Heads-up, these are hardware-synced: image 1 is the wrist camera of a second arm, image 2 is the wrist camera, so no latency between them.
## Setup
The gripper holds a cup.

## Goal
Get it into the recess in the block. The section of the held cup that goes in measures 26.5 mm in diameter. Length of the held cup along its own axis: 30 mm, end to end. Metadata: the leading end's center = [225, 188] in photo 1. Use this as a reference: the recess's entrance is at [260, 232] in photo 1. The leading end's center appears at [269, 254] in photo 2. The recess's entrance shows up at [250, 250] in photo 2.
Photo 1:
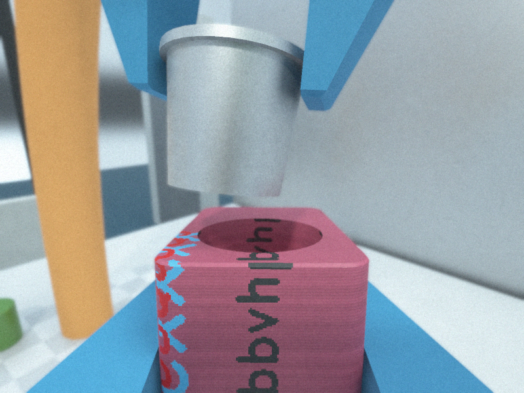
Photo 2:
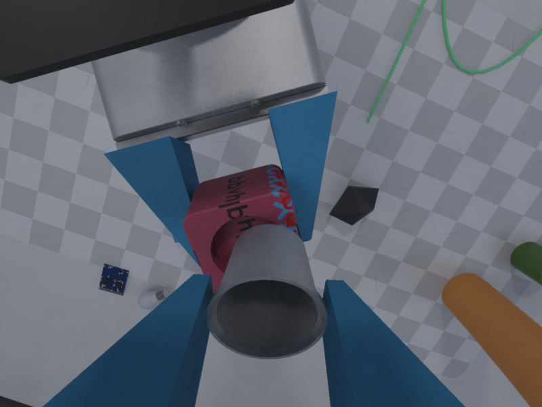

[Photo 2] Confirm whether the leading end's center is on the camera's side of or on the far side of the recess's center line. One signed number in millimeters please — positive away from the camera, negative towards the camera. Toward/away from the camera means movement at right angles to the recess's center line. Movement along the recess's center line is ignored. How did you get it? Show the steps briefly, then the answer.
Photo 2: leading end at [269, 254], recess at [250, 250]
Photo 1: leading end at [225, 188], recess at [260, 232]
Let g be the gap along the axis, d the offset away from photo 2's camera, and s the offset to the right in photo 2
s ≈ 7.3 mm
In photo 2 it looks 1.6 mm out along the axis: 0.56 g + 0.83 d - 0.04 s = 1.6
In photo 1 it looks 10.3 mm out along the axis: 0.96 g + 0.26 d + 0.06 s = 10.3
Solving: g = 11.8 mm, d = -5.7 mm
Answer: -5.7

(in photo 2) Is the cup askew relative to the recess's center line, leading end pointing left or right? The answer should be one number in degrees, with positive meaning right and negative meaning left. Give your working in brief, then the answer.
Leading end at [269, 254]
20 mm back along its center line: [267, 295]
If it were straight, that would be at [273, 292]
The difference has a component of 6.1 px left
At about 3.25 px/mm, that's 6.1 / 3.25 = 1.9 mm
Its back end leans asin(1.9 / 20) = 5° that way, so its leading end points right
Answer: 5

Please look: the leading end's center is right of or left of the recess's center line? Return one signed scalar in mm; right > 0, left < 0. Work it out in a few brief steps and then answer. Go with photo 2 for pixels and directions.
Leading end at [269, 254], recess at [250, 250]
Gap along the axis ≈ 11.8 mm
Pushed straight in, it lands at [267, 237]
Its miss has a component of 18.1 px right
Scale that way ≈ 2.48 px/mm
Offset = 18.1 / 2.48 = 7.3 mm
Answer: 7.3

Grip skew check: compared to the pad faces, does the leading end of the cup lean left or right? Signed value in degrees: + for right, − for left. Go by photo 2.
0

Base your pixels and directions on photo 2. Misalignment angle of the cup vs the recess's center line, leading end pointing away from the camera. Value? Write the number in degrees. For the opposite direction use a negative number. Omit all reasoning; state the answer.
-4

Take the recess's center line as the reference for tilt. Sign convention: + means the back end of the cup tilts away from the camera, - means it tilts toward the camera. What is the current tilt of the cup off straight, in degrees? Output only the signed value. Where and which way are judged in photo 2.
+4
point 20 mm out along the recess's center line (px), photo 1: [260, 154]
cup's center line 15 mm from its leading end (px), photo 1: [231, 125]
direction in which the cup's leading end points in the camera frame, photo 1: [-0.11, 0.99, 0.10]
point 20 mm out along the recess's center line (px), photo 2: [250, 282]
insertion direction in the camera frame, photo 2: [-0.07, -0.43, 0.90]
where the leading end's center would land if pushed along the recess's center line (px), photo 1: [226, 236]

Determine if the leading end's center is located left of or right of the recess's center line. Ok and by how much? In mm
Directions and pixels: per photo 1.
8.6 mm left

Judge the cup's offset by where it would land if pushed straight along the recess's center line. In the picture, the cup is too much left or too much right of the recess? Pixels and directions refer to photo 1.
Too much left
